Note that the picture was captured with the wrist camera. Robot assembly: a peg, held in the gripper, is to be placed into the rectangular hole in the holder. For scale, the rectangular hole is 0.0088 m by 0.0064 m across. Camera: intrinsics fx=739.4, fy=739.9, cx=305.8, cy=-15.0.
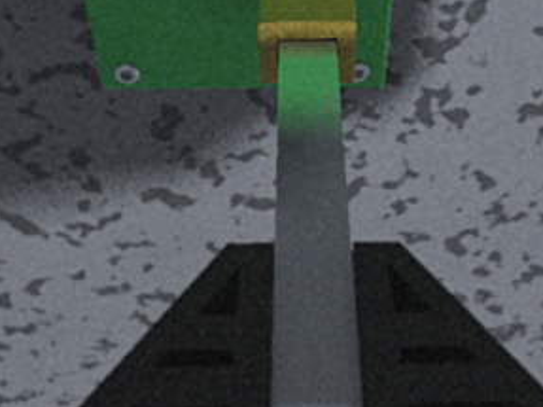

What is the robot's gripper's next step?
It's lined up and straight, so slide it straight in.
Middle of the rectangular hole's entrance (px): (307, 55)
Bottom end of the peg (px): (307, 55)
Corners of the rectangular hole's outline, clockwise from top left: (277, 39), (337, 38), (336, 71), (278, 71)
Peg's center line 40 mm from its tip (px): (313, 306)
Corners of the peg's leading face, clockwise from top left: (279, 40), (336, 40), (335, 70), (280, 71)
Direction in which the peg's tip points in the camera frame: [-0.02, -0.59, 0.81]
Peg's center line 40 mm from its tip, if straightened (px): (312, 305)
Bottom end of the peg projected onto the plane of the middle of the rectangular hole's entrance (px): (307, 55)
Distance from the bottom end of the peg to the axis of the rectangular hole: 0.1 mm
